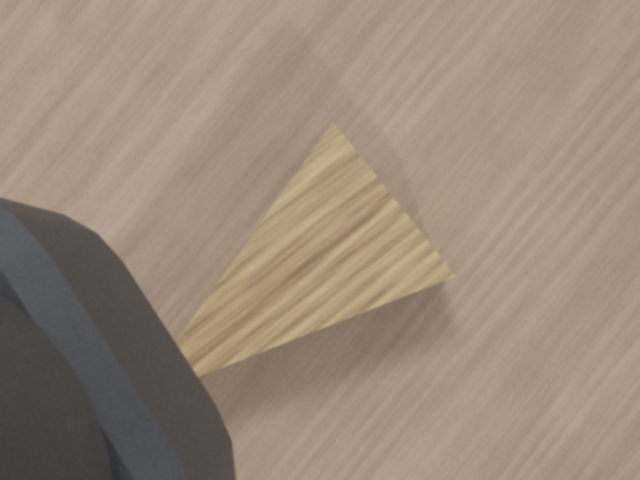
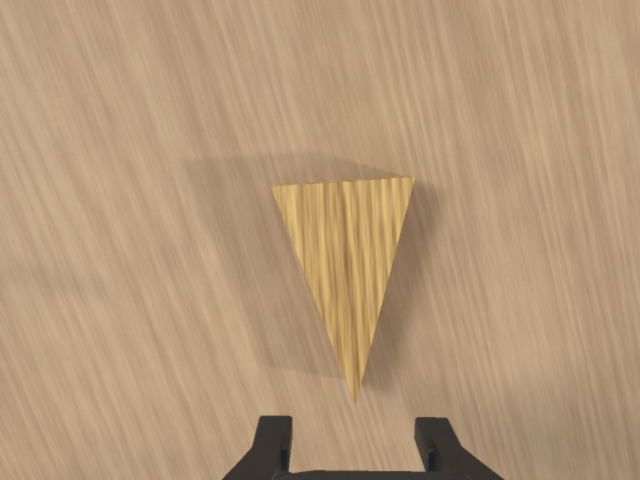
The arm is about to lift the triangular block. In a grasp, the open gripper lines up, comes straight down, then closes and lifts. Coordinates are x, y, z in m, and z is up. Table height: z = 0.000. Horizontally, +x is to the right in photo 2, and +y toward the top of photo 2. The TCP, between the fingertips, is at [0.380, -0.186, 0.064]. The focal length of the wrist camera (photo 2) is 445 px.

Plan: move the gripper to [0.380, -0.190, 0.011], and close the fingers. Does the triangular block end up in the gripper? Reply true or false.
true
